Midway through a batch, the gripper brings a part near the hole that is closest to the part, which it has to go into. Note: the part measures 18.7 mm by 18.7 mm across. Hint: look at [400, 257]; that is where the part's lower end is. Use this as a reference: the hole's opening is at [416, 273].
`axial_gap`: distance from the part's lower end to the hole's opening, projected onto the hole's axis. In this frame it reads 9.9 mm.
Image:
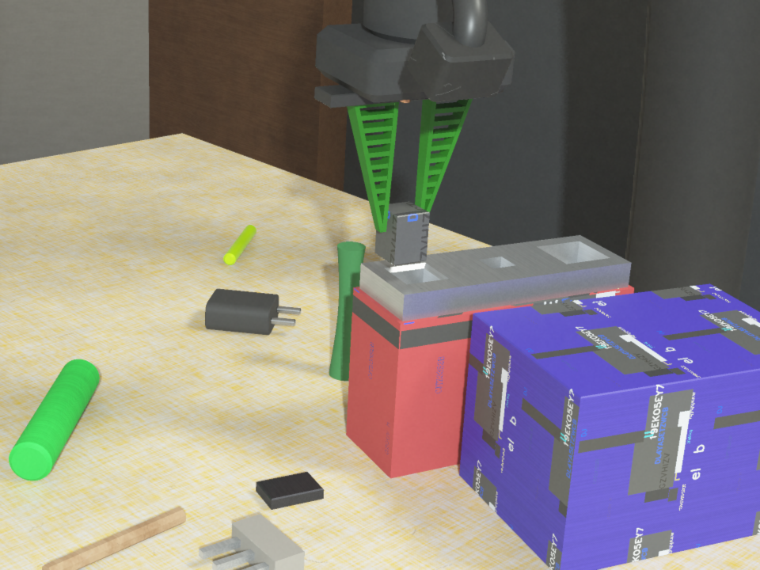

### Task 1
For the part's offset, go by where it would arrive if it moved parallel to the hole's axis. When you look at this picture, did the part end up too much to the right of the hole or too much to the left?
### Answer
left
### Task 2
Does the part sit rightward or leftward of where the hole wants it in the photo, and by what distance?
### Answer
Leftward, 8.5 mm
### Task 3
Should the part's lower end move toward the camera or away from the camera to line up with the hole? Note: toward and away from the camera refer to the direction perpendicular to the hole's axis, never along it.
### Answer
Away
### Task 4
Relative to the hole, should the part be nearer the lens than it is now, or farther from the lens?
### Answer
Farther
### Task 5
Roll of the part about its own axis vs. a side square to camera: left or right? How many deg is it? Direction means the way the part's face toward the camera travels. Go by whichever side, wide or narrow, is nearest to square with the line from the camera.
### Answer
Right, 33°
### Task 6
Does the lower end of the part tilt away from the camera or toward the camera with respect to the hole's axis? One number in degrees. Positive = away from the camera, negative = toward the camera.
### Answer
0
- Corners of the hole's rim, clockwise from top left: [389, 269], [424, 264], [443, 277], [408, 282]
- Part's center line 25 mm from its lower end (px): [403, 209]
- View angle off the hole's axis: 69°
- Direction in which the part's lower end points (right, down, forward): [-0.06, 0.93, 0.36]
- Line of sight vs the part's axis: 70°
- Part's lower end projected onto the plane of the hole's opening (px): [399, 276]
